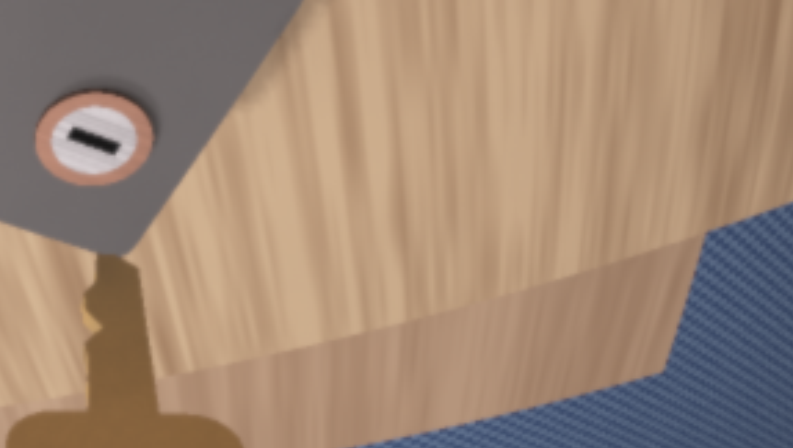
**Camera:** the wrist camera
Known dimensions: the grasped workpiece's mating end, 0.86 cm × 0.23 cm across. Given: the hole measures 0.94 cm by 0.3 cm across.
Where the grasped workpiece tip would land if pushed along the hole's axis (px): (90, 99)
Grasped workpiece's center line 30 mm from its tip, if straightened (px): (121, 433)
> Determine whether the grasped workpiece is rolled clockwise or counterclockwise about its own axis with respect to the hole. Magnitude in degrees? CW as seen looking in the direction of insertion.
Counterclockwise, 21°
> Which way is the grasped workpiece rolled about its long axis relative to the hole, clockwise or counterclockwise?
Counterclockwise
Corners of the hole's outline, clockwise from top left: (73, 125), (122, 143), (114, 155), (65, 138)
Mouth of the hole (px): (94, 141)
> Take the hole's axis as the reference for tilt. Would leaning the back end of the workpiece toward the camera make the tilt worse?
Yes
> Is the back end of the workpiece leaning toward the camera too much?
Yes
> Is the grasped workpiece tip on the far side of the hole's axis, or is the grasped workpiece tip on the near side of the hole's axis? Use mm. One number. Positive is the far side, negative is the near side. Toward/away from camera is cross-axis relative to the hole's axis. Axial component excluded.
-8.8
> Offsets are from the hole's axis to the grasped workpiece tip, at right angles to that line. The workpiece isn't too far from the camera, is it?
No, it isn't.
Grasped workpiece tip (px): (105, 260)
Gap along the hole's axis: 38.3 mm
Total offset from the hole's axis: 8.8 mm
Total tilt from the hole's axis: 10°
